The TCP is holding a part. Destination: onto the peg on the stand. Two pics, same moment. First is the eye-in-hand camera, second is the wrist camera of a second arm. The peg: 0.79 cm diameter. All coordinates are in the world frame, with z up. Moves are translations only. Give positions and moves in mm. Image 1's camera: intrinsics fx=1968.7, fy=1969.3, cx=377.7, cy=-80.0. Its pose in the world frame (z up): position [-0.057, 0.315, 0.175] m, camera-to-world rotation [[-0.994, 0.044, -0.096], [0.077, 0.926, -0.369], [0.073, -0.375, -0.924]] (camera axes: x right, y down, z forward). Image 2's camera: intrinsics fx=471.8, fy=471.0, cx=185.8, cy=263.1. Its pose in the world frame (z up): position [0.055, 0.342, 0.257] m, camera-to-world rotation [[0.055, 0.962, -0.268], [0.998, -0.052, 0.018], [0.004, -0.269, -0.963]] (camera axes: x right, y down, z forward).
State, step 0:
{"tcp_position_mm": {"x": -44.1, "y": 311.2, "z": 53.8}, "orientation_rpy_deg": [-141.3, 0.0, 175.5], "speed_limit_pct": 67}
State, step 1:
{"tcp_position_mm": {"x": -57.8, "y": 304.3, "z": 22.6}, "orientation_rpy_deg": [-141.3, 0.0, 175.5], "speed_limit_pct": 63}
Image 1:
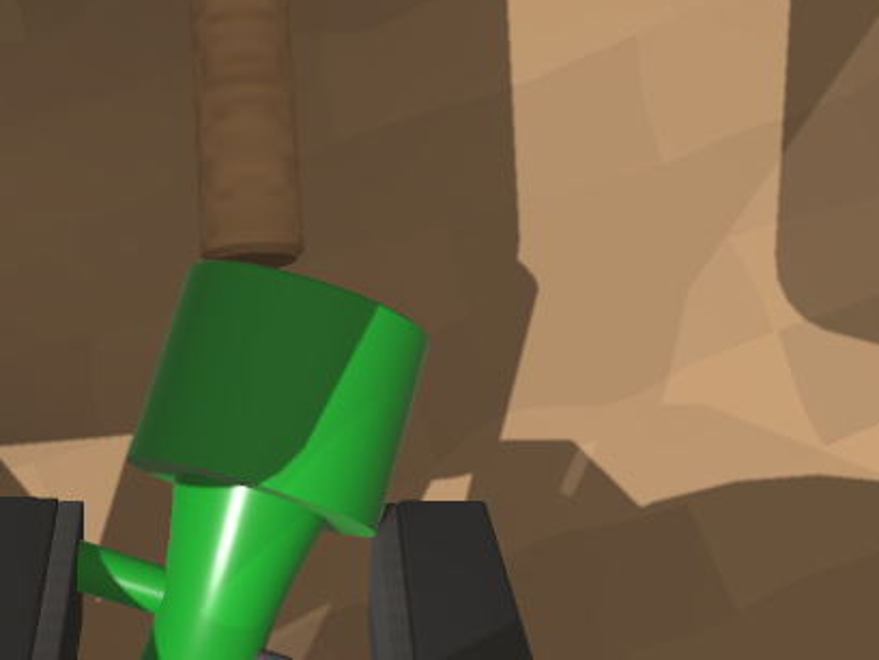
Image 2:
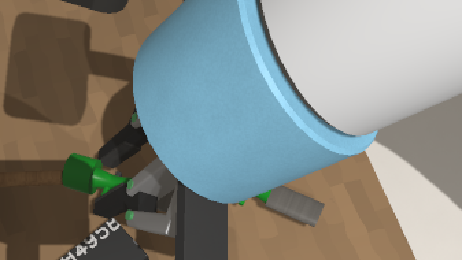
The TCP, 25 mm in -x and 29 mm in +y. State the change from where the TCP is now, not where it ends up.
{"x": -25.0, "y": 29.0, "z": 0.0}

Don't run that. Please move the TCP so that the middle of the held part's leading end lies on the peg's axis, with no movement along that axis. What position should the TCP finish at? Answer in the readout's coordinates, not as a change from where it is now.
{"x": -53.8, "y": 304.3, "z": 22.9}

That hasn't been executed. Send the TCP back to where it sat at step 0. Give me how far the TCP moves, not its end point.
{"x": 13.7, "y": 6.9, "z": 31.2}
